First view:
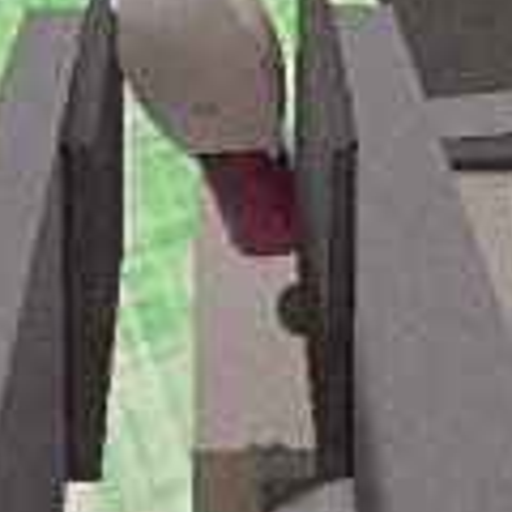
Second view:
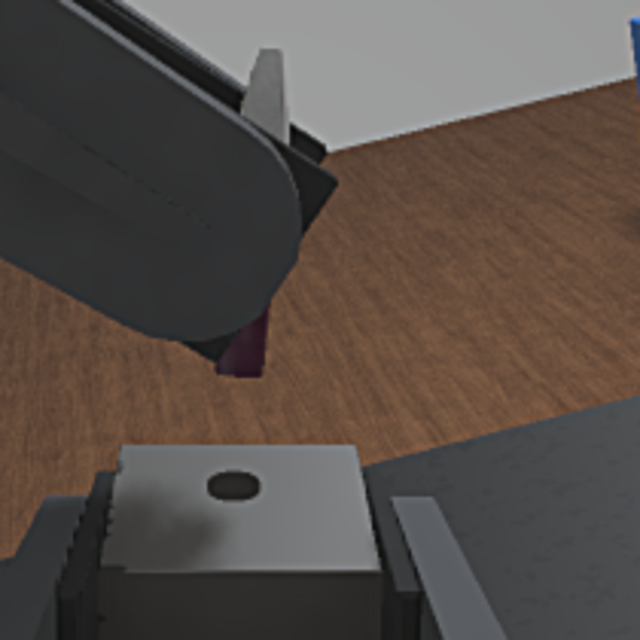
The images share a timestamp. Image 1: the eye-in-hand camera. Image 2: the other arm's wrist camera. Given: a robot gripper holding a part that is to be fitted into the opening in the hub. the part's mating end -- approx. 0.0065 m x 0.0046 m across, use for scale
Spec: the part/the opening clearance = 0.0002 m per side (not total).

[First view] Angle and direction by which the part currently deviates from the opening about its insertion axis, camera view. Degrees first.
8° clockwise
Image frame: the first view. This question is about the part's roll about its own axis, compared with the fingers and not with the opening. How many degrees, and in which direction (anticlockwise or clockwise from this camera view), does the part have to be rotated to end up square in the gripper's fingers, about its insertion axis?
9°, anticlockwise
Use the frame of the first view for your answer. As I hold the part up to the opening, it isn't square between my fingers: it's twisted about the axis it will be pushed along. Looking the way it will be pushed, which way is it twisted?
Clockwise
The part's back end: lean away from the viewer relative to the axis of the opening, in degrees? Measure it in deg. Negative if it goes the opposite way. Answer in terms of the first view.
5
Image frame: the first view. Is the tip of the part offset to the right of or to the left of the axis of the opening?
left
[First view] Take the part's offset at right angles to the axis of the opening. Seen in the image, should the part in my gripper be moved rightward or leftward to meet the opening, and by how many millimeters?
Rightward, 3.9 mm
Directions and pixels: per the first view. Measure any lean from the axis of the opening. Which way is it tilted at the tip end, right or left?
right
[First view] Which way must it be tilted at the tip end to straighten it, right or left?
left
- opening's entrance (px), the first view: [320, 308]
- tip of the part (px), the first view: [273, 232]
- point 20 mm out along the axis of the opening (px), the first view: [330, 158]
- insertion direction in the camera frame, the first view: [-0.02, 0.73, 0.68]
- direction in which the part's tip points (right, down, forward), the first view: [0.26, 0.77, 0.59]
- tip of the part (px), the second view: [238, 374]
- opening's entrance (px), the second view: [233, 486]
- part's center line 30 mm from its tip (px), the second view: [271, 62]
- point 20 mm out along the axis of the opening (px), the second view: [234, 286]
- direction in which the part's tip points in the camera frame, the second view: [-0.11, 0.99, 0.05]
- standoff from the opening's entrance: 9.9 mm
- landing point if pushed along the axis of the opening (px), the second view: [238, 469]
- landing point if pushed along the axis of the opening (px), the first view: [270, 303]
